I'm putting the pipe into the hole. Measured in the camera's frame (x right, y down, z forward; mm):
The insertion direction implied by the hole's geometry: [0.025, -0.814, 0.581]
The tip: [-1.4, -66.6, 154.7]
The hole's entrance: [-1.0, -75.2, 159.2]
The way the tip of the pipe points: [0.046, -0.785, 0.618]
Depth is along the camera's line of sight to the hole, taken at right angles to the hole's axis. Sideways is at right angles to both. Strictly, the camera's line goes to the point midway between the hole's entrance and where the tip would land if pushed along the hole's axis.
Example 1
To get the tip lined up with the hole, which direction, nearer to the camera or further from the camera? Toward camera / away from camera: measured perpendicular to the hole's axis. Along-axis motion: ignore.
Nearer
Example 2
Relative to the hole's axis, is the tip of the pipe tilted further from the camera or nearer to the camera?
Further
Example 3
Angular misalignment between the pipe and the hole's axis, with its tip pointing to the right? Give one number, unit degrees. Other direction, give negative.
+1.4
